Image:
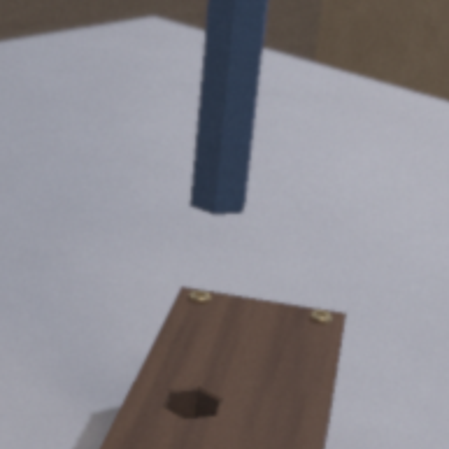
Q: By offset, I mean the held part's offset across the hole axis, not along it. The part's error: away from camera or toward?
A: Away from the camera.
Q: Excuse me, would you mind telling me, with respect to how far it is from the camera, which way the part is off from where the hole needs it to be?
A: Too far from the camera
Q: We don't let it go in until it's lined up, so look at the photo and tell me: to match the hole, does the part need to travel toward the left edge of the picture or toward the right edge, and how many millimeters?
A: Toward the left edge, 1.3 mm
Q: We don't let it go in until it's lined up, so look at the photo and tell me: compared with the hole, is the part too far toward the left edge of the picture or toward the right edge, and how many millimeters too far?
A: Toward the right edge, 1.3 mm
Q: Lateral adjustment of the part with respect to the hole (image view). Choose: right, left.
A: Left
